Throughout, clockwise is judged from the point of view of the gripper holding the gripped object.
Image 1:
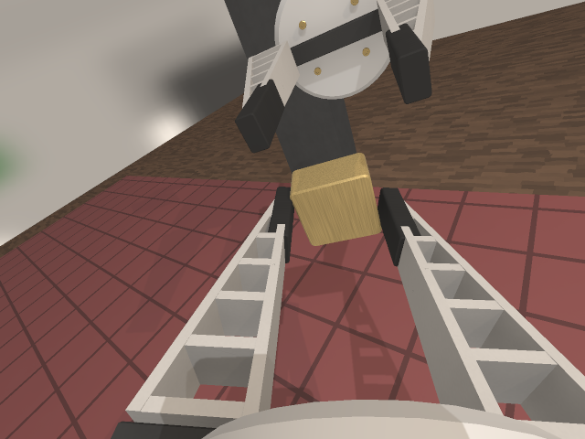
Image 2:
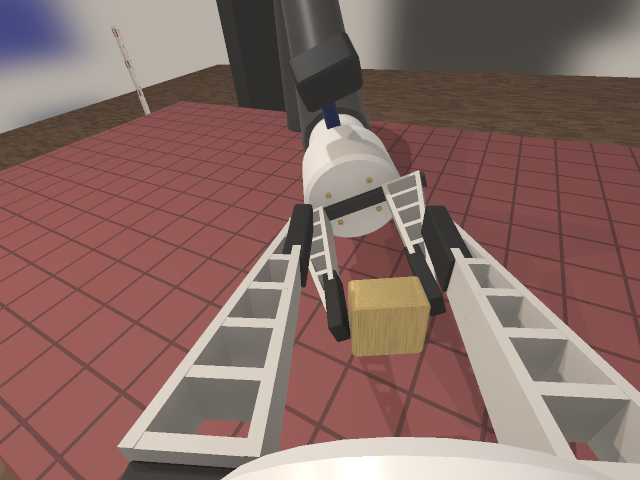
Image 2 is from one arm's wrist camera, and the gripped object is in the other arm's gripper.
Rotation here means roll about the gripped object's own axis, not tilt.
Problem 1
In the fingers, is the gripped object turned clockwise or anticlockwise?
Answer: Anticlockwise

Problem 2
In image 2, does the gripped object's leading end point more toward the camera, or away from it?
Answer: Toward
